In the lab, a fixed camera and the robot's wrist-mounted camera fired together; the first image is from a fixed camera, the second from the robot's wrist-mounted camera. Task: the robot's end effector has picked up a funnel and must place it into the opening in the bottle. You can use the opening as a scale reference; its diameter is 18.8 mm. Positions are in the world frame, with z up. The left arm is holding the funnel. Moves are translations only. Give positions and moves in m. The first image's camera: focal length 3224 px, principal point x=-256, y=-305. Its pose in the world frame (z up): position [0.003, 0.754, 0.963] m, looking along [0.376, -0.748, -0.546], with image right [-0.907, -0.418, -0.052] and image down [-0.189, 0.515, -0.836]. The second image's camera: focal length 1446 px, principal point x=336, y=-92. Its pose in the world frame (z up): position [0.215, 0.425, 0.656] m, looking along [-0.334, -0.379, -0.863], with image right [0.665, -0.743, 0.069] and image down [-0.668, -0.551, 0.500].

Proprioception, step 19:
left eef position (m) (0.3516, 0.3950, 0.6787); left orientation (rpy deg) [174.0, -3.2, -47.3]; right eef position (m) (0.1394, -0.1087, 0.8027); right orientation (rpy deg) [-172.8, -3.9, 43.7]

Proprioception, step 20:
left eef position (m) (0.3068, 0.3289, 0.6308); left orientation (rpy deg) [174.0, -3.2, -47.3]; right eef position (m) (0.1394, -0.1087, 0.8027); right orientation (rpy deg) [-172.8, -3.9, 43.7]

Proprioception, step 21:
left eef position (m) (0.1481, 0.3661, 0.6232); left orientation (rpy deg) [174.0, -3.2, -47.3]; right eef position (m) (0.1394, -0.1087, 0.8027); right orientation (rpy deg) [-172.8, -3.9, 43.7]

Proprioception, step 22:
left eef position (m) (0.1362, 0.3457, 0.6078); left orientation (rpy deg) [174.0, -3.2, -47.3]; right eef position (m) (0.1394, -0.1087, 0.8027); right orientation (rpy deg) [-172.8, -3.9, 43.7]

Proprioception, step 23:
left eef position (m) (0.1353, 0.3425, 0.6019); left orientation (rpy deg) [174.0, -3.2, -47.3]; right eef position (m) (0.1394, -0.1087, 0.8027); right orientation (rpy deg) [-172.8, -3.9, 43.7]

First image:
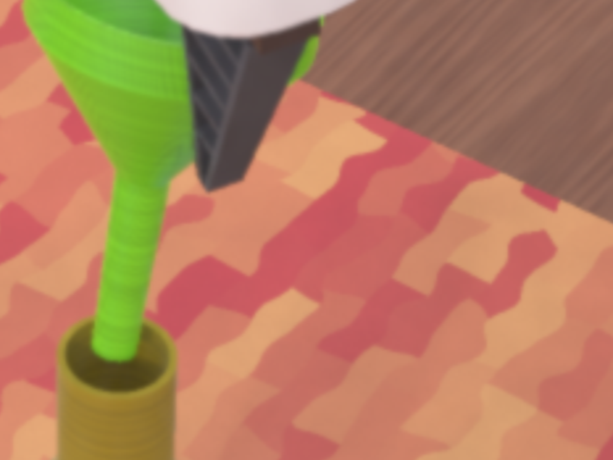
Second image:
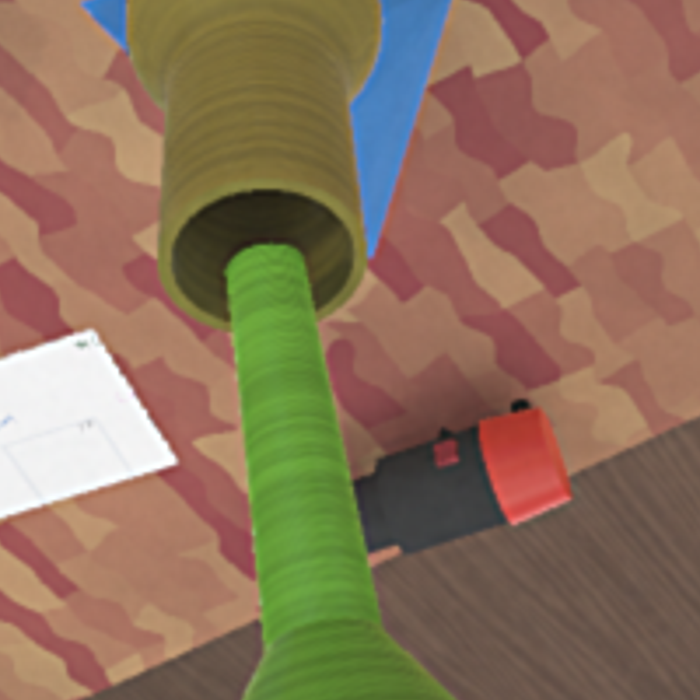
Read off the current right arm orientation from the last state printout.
[-172.8, -3.9, 43.7]

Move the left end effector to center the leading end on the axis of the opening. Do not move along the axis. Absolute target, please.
(0.1348, 0.3423, 0.6019)

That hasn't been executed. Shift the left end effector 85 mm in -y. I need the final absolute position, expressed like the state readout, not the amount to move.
(0.1353, 0.2575, 0.6019)
